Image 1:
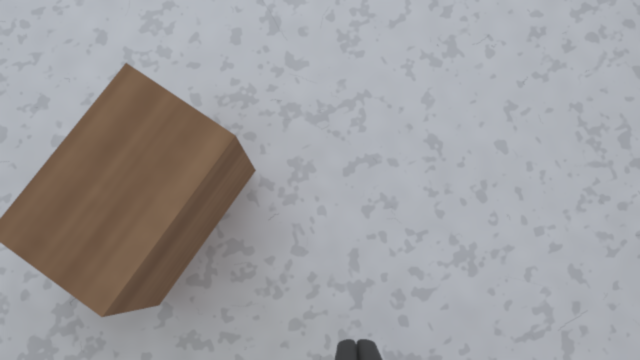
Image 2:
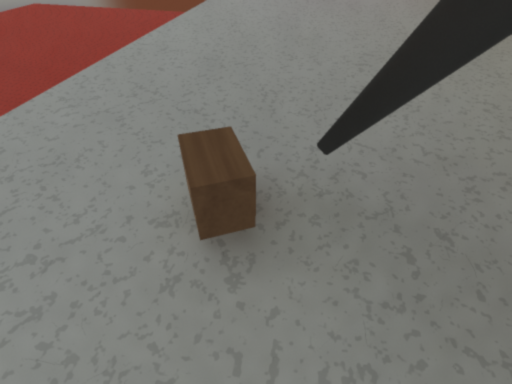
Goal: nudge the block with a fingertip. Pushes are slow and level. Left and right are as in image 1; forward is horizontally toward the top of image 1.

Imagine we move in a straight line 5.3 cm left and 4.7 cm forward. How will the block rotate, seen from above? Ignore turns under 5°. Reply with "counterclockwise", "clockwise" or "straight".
counterclockwise

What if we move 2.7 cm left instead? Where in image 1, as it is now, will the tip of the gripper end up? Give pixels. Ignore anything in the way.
[248, 352]

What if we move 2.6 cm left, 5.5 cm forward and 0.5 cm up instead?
[253, 135]
